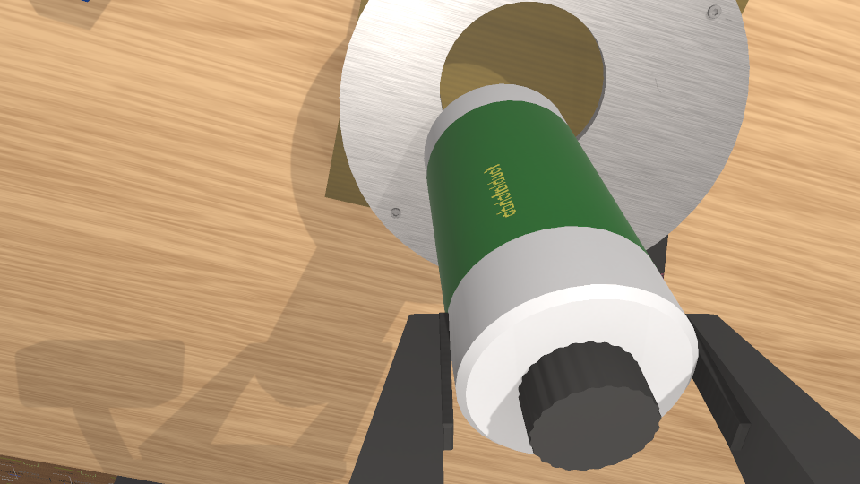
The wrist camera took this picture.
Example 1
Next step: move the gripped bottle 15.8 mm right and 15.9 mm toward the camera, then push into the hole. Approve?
No. Swing the gripped bottle's tail end 3.2° left and 5.8° toward the camera, pivoting on its leading end. Then make that move, and push it straight in.
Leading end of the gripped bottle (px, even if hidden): [495, 152]
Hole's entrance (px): [522, 89]
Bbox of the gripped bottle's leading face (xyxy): [429, 87, 562, 208]
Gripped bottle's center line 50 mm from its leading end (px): [522, 226]
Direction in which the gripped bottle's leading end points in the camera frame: [-0.07, -0.57, 0.81]
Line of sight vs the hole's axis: 18.2°
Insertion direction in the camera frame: [0.01, -0.51, 0.86]
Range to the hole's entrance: 23.4 cm
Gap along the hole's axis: 11.6 mm
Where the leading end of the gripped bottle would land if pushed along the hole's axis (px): [493, 140]
